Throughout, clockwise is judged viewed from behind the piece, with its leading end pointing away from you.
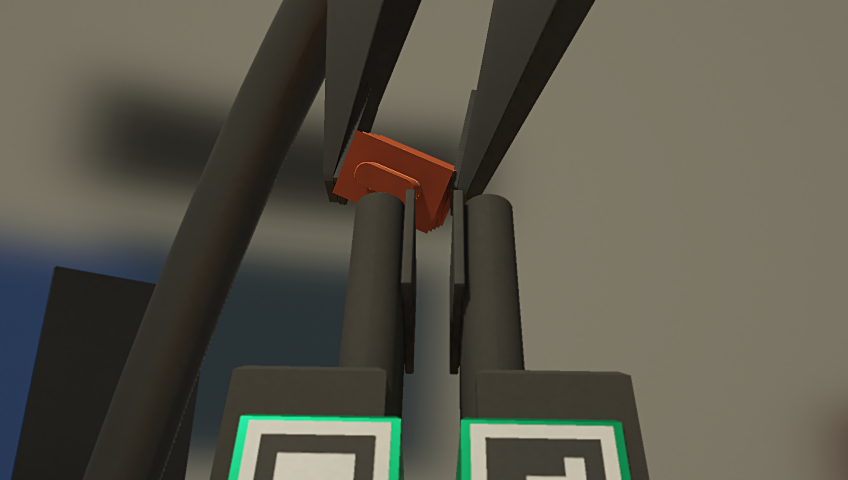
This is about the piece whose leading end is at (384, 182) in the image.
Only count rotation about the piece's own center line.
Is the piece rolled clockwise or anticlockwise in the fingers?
anticlockwise
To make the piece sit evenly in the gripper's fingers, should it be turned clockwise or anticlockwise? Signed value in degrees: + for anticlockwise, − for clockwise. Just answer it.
-17
